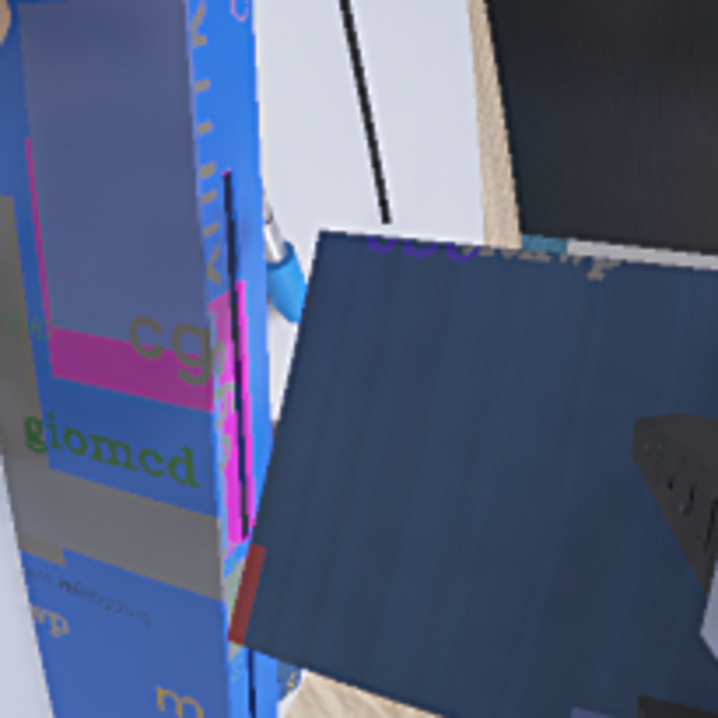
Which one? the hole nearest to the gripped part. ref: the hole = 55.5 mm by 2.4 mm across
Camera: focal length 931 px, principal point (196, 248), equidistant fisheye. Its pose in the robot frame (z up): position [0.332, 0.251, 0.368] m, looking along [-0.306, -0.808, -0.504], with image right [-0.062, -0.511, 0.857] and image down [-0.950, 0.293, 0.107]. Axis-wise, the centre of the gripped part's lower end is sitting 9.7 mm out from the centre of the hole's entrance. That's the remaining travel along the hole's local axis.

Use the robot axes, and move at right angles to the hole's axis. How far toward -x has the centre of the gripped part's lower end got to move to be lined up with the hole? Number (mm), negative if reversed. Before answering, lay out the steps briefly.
Move toward the bottom of the picture ≈ -7.4 mm, along [-0.86, 0.51, 0.00]
Move further from the camera ≈ 5.9 mm, along [-0.51, -0.86, 0.00]
x: -7.4 × -0.86 + 5.9 × -0.51 = 3.4 mm
Answer: -3.4
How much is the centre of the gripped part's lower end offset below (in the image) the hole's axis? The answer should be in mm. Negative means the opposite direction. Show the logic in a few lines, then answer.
Leading end at (274, 437), hole at (239, 372)
Gap along the axis ≈ 9.7 mm
Pushed straight in, it lands at (208, 422)
Its miss has a component of 55.4 px toward the bottom of the picture
Scale that way ≈ 7.47 px/mm
Offset = 55.4 / 7.47 = 7.4 mm
Answer: 7.4
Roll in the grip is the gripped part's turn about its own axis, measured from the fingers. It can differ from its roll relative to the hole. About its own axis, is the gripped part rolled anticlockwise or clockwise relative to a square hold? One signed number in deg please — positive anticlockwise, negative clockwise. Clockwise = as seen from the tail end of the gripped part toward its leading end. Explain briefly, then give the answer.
Across its leading end, its midline runs from (229, 629) to (317, 240)
Square in the fingers, that would run from (286, 596) to (258, 242)
So it's rolled about 31° clockwise
Answer: -31
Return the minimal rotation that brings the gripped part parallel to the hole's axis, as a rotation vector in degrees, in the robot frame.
[7, -3, 0]
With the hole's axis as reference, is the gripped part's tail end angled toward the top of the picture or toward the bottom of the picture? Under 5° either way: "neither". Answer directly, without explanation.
neither
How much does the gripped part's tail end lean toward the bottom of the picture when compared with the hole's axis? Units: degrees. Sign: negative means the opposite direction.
1
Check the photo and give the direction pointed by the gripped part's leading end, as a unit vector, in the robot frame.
[-0.05, -0.12, -0.99]
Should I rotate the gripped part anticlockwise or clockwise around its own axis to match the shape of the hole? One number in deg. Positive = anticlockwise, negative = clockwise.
31
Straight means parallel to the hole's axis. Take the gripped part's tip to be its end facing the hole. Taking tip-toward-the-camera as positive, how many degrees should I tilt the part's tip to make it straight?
7 degrees
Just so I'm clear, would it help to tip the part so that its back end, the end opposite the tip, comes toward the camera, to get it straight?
No
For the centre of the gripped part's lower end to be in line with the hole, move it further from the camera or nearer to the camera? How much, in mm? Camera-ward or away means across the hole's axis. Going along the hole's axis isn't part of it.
Further, 5.9 mm
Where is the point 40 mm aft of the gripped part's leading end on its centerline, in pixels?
(584, 506)
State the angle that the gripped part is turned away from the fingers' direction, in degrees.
52°
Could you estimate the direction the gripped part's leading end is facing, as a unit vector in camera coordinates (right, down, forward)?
[-0.79, -0.09, 0.61]
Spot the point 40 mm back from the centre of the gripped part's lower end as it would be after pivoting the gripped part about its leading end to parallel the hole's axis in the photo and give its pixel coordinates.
(591, 499)
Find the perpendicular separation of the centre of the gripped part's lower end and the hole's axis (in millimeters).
9.5 mm
